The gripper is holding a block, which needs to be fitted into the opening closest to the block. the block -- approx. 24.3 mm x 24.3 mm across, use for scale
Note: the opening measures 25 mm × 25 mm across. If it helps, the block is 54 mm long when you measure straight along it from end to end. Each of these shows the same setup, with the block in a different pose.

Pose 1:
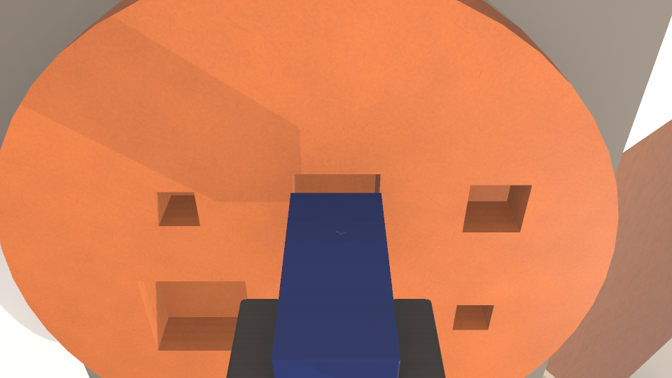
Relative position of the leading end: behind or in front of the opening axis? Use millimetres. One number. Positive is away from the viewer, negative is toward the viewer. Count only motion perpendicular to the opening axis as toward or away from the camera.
0.0
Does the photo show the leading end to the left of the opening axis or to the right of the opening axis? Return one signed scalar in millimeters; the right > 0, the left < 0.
0.0
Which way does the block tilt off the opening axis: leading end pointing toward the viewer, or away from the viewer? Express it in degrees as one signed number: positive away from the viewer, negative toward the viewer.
0
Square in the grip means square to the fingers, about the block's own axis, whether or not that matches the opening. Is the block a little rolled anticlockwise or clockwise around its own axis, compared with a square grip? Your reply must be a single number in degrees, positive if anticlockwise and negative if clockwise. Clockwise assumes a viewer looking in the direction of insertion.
0
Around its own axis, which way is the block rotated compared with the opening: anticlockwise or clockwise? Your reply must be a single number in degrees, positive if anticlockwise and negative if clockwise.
0
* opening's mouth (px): (336, 209)

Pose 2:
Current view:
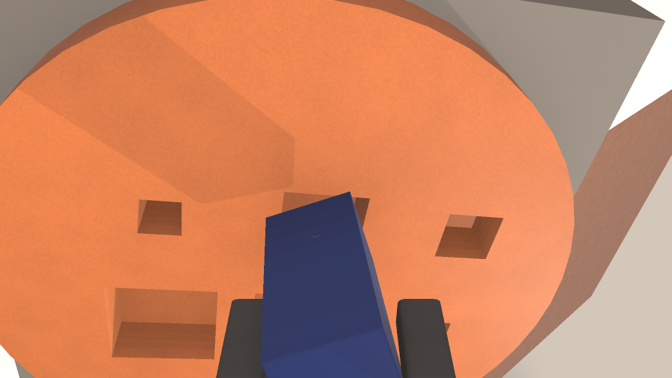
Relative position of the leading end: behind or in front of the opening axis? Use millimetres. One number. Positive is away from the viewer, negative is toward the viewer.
-3.2
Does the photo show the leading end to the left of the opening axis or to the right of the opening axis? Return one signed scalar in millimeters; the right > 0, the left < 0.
-0.4
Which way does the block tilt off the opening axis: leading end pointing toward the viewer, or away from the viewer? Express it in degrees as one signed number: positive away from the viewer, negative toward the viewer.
8
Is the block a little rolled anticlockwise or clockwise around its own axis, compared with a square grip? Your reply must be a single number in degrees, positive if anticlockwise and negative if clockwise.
17
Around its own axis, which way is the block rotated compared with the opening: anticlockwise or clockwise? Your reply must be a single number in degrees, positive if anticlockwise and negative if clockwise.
25
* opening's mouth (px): (321, 228)

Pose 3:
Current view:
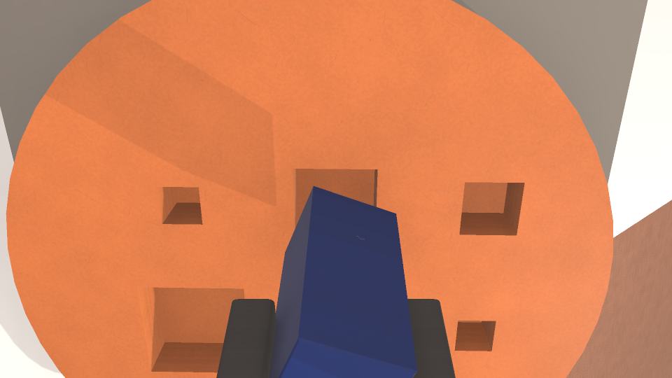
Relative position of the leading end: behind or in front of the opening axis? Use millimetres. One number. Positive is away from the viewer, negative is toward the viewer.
2.1
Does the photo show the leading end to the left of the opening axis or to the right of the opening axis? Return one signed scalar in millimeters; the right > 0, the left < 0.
1.6
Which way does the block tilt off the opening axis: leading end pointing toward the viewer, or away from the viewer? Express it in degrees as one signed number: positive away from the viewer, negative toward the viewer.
-8
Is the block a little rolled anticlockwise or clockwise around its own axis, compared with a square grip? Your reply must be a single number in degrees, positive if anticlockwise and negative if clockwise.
-21
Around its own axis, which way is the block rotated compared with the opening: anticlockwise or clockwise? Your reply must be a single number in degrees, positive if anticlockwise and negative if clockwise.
-21
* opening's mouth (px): (334, 207)
